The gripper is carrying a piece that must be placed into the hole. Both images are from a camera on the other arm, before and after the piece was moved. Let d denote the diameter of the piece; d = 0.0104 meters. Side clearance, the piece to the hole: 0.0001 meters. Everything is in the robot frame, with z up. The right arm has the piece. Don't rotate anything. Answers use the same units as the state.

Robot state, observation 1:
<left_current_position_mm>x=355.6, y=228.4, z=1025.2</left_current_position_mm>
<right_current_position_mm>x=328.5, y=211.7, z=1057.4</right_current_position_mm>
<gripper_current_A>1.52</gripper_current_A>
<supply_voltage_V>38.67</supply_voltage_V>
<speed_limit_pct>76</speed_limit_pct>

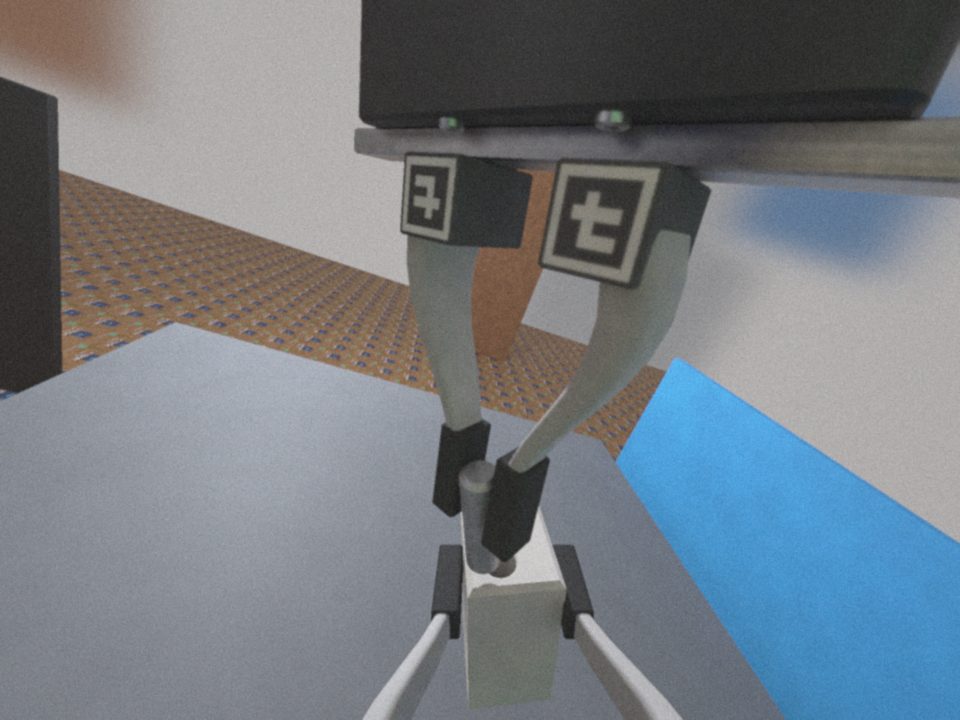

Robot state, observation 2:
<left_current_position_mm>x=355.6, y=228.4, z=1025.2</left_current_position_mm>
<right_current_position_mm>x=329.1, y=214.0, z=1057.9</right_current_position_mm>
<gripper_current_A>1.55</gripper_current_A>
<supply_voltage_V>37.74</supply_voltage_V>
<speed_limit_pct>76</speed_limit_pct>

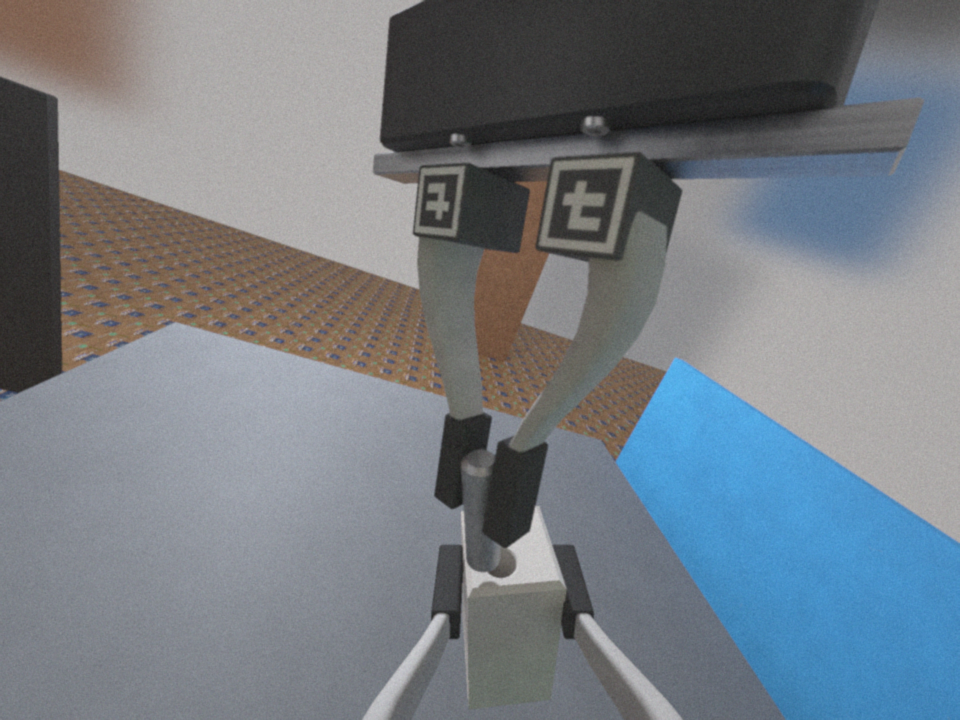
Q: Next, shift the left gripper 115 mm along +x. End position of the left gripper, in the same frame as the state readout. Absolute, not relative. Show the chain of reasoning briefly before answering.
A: Now at x=355.6, y=228.4, z=1025.2
Move by x=115.0, y=0.0, z=0.0
x: 355.6 + 115.0 = 470.6
y: 228.4 + 0.0 = 228.4
z: 1025.2 + 0.0 = 1025.2
So: x=470.6, y=228.4, z=1025.2
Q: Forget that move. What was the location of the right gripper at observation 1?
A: x=328.5, y=211.7, z=1057.4
